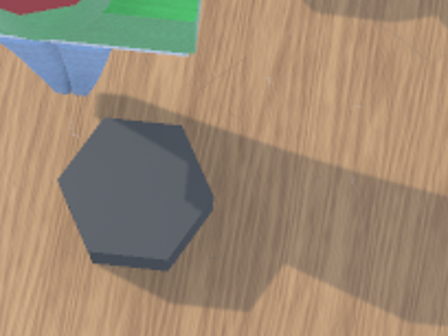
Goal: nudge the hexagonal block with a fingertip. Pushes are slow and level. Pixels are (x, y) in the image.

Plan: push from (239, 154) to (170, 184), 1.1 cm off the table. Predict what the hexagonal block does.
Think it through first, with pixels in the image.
In the image, it goes mostly left.
The center of mass is at (136, 195).
The push's line passes through the center of mass.
Pushing left, through the center of mass, slides it with almost no turn.
Answer: It slides along with almost no turn.
